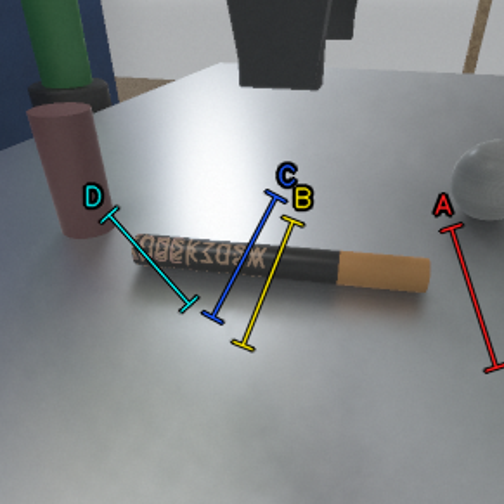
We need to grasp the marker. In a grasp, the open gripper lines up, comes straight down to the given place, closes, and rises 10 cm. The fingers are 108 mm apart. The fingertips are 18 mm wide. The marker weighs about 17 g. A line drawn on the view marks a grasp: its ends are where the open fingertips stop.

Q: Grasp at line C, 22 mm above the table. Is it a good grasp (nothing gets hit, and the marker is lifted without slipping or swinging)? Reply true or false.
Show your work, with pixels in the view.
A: Open fingertips: [212, 317] and [276, 196]
Way in: clear.
Between the pads: nothing. They close 6 mm short of it.
Answer: false
